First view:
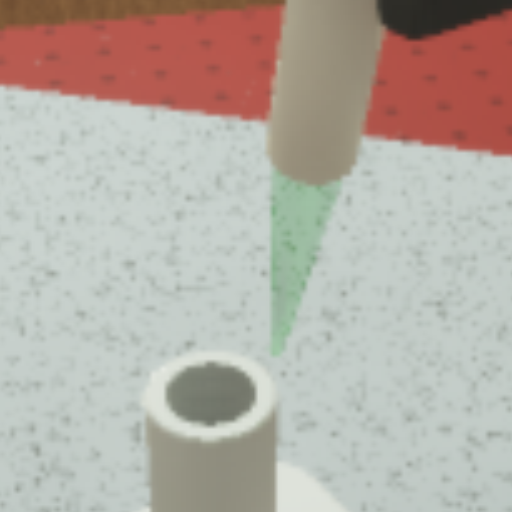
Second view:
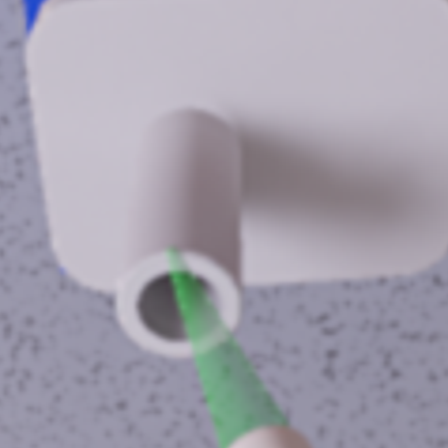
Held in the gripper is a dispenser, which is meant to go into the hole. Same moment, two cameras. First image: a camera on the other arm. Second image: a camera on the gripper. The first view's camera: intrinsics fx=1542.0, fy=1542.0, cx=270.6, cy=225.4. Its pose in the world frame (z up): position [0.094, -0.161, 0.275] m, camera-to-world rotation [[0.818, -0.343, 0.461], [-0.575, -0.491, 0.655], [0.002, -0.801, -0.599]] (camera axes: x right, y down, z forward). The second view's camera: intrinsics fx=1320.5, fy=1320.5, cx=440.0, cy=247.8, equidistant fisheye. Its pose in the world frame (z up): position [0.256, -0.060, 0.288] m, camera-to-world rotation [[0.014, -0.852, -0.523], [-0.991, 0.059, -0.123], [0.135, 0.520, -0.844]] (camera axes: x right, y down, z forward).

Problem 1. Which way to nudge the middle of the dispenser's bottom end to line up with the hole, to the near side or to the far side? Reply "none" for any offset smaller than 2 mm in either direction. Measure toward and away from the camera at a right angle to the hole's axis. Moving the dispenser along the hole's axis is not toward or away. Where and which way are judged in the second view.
far side
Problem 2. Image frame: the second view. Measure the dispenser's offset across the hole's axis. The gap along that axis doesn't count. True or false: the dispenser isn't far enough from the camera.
True
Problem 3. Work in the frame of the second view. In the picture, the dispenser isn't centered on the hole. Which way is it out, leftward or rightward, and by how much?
Leftward, 1.3 mm
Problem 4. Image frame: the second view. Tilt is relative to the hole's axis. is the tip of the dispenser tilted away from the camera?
no
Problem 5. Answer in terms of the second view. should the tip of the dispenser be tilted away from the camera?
yes
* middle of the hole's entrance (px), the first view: (210, 393)
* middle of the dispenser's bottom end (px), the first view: (276, 350)
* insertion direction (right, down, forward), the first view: [0.00, 0.80, 0.60]
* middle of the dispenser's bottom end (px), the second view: (172, 251)
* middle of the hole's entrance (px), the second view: (179, 307)
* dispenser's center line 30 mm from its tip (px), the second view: (244, 413)
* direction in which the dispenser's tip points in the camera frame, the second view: [-0.40, -0.55, 0.73]
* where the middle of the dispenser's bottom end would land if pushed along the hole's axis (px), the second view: (172, 242)
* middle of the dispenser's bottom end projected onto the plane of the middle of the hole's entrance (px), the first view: (276, 363)
